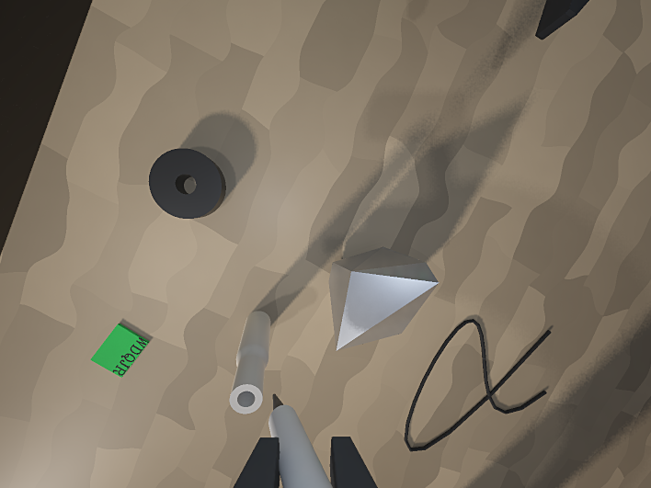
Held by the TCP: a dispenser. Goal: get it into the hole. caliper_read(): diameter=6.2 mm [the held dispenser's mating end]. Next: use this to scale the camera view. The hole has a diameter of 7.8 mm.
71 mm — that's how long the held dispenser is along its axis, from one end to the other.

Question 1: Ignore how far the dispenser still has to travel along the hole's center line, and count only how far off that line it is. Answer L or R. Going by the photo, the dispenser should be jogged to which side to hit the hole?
L
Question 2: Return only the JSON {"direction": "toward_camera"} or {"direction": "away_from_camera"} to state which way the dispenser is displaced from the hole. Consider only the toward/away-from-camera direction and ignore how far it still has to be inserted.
{"direction": "toward_camera"}
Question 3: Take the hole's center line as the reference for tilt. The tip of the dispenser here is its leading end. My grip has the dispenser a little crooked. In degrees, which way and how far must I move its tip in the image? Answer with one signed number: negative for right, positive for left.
-6°
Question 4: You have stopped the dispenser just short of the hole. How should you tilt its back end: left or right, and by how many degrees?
Left, 6°
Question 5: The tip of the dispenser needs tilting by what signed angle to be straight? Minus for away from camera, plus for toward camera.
+19°
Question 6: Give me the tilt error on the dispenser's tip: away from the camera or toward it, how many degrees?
Away from the camera, 19°
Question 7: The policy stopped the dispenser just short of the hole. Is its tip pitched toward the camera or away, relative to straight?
Its tip is pitched away from the camera.
